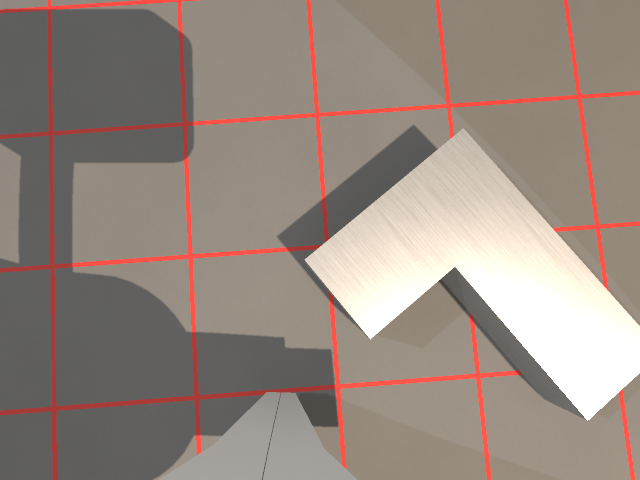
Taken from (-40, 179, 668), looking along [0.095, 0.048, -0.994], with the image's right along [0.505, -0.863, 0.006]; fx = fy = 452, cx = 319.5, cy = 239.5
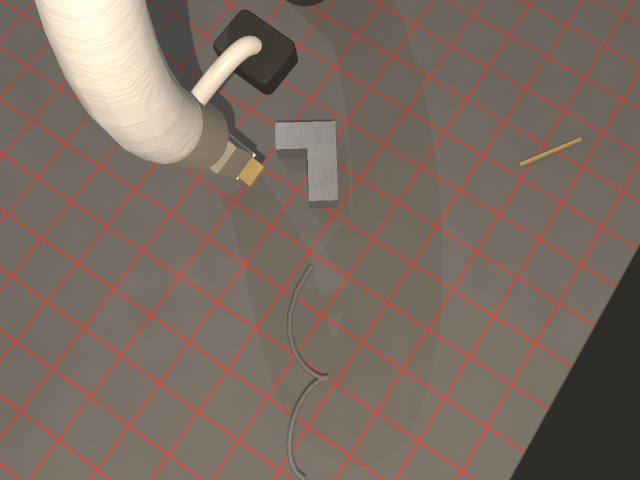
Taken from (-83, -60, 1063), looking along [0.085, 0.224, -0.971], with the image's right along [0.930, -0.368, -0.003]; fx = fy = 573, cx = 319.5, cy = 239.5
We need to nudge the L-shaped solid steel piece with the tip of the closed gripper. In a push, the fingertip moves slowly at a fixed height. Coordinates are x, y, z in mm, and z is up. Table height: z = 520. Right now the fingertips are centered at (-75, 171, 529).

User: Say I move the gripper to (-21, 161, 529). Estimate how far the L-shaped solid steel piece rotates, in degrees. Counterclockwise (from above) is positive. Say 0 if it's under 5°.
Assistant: -16
